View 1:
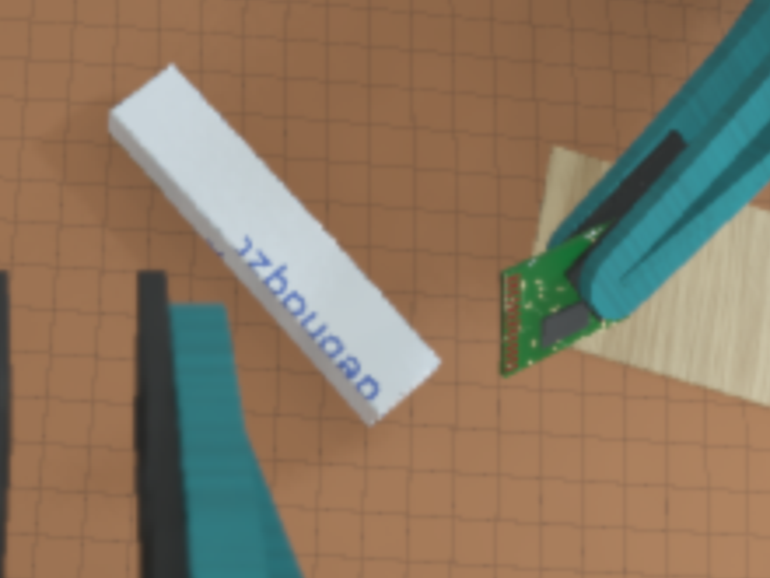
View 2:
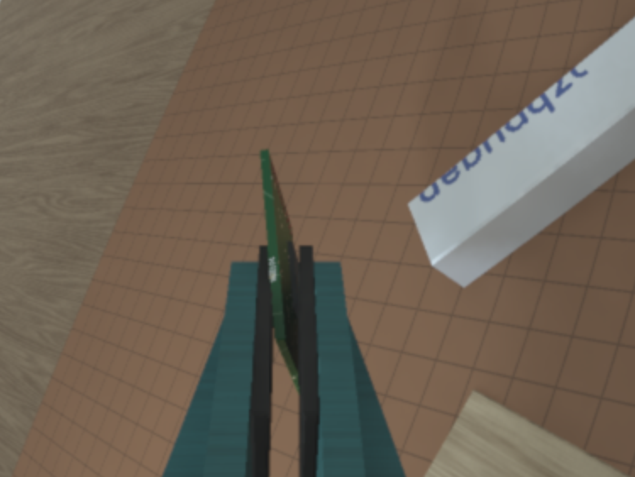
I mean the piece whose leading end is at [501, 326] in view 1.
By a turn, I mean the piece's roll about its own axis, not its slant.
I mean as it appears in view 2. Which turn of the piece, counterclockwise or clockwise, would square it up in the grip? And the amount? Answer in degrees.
Clockwise, 9°
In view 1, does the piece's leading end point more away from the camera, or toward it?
Toward
